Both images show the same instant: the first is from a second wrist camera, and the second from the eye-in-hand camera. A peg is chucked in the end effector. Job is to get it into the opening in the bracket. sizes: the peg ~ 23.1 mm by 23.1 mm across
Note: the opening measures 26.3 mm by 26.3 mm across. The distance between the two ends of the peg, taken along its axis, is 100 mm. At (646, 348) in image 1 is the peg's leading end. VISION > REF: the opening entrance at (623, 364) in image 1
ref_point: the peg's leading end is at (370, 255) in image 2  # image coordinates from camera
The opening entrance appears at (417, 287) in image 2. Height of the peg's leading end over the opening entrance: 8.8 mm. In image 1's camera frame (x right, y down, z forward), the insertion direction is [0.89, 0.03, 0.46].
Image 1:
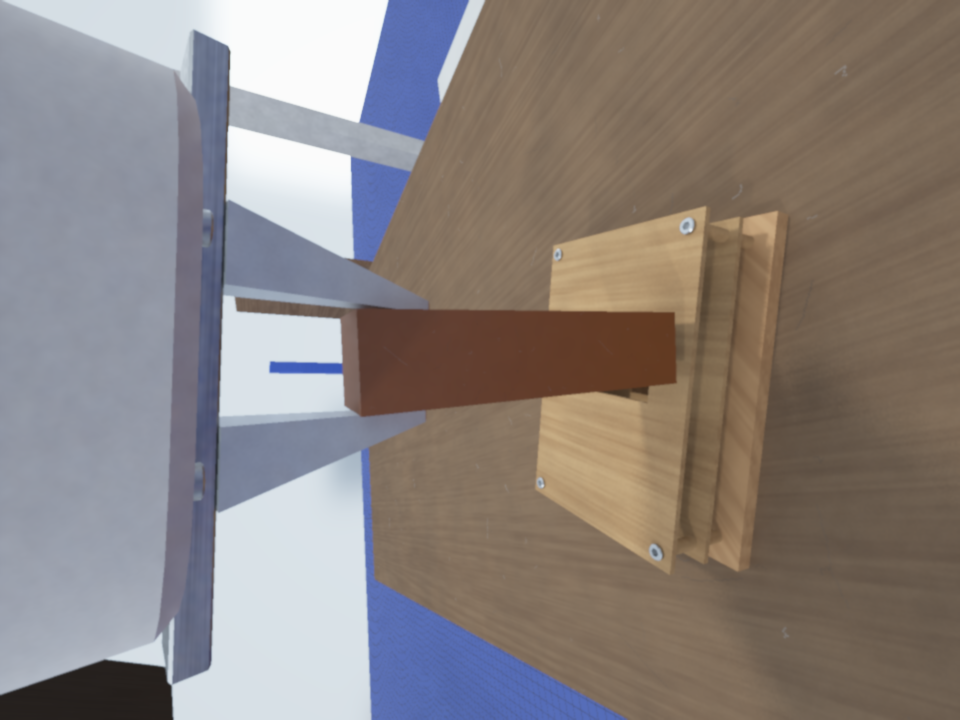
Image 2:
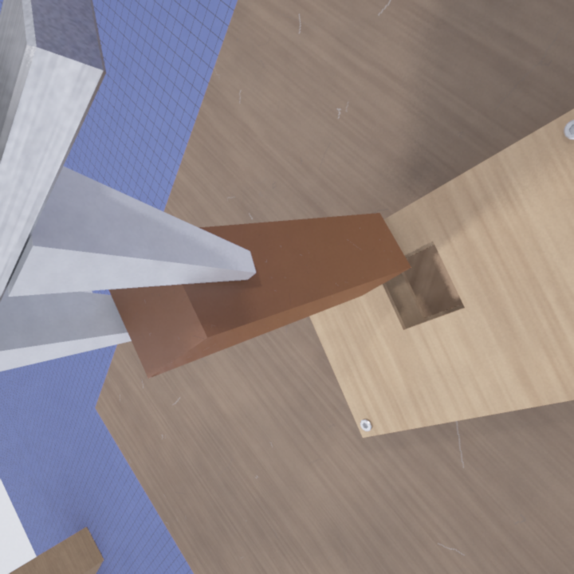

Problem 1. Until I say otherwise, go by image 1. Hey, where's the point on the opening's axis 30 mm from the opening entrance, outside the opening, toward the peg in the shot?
(563, 362)

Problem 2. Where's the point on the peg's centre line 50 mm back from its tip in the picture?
(526, 354)

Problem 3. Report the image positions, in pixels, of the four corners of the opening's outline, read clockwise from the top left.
(602, 330), (653, 332), (647, 403), (597, 392)

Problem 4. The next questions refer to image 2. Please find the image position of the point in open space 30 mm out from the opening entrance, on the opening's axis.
(378, 305)

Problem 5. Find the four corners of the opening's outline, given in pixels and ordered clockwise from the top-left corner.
(375, 269), (432, 241), (465, 307), (403, 330)

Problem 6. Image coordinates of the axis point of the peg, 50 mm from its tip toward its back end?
(293, 274)

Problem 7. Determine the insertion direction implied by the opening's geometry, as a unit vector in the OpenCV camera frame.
[0.65, -0.20, 0.73]

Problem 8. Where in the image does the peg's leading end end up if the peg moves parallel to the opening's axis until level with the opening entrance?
(382, 252)

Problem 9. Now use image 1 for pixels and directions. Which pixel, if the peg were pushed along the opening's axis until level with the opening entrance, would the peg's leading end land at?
(663, 349)

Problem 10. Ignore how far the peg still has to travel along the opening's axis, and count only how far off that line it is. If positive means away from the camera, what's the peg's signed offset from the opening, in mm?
-18.4 mm

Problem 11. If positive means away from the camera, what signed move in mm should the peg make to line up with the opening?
+18.4 mm

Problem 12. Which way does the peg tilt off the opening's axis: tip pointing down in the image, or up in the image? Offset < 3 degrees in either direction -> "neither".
Up

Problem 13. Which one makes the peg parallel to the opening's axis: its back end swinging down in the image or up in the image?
Up

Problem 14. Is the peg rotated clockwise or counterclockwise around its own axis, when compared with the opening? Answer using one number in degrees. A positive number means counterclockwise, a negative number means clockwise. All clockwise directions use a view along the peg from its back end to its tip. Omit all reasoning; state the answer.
5
